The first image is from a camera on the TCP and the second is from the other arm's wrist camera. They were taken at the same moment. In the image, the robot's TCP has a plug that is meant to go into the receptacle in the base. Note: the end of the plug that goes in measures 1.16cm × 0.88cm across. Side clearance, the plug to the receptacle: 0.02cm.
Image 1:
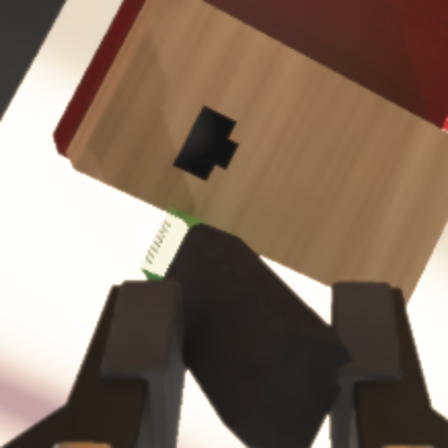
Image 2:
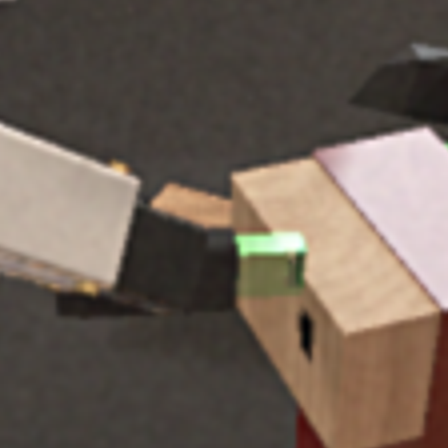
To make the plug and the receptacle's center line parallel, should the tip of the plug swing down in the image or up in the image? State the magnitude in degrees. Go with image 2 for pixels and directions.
9° up
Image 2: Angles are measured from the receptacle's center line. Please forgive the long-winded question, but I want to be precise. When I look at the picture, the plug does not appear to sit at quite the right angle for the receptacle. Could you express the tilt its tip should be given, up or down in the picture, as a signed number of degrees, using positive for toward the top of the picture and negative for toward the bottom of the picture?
+9°
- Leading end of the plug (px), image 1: (170, 242)
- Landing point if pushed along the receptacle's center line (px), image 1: (169, 241)
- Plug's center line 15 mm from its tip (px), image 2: (234, 268)
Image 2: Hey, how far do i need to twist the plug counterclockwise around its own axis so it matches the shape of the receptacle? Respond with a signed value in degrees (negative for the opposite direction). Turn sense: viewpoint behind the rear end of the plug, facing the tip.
-1
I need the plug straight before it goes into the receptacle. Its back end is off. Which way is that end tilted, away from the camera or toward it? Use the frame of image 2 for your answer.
Away from the camera.
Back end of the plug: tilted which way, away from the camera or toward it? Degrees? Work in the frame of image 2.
Away from the camera, 6°
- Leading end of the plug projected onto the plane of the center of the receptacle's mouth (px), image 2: (307, 263)
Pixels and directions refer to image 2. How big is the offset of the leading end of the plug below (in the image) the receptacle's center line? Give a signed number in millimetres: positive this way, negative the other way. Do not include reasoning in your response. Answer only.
-15.5
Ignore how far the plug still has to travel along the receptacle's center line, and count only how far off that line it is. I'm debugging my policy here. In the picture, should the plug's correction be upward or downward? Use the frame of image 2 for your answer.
Downward
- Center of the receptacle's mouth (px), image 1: (205, 143)
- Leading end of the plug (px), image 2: (301, 264)
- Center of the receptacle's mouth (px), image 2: (307, 335)
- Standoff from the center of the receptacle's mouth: 1.2 mm
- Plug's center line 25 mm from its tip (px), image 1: (218, 301)
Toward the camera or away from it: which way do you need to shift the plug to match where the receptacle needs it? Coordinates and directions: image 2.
Away
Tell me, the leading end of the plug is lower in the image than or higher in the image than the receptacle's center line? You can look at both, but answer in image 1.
Lower
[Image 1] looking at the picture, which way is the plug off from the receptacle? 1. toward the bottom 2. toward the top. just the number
1
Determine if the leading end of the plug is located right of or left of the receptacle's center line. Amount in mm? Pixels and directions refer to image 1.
6.5 mm left
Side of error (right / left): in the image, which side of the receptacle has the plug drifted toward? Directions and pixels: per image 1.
Left
